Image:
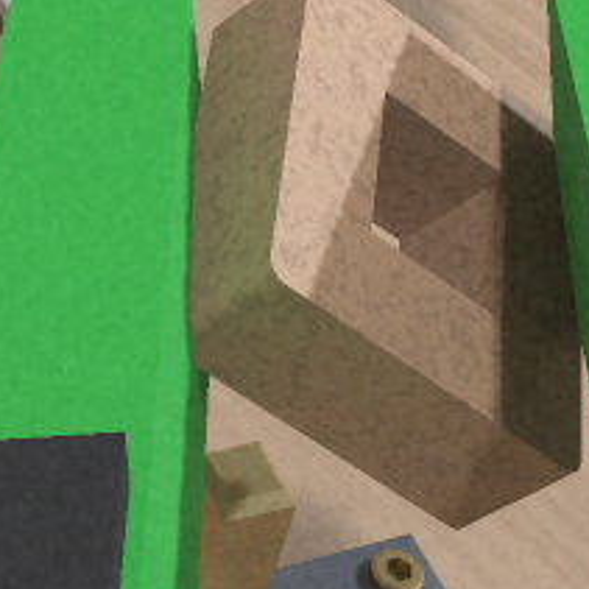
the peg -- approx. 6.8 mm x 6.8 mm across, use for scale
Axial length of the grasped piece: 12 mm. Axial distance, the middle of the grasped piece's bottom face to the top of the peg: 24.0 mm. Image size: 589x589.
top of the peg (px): (244, 471)
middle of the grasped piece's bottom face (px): (332, 268)
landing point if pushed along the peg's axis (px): (259, 495)

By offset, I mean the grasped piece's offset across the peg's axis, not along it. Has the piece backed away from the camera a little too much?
No

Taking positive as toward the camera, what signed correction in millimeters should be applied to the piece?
-1.9 mm

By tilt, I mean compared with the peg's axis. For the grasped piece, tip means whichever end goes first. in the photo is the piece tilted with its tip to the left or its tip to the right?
left

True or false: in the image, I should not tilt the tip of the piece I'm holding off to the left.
True

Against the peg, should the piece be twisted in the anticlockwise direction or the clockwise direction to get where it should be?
anticlockwise

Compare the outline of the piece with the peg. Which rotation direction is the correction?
Counterclockwise

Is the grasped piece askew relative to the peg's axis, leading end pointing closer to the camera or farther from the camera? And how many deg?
7° farther

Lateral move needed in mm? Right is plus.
-1.7 mm

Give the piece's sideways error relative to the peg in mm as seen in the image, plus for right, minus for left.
+1.7 mm
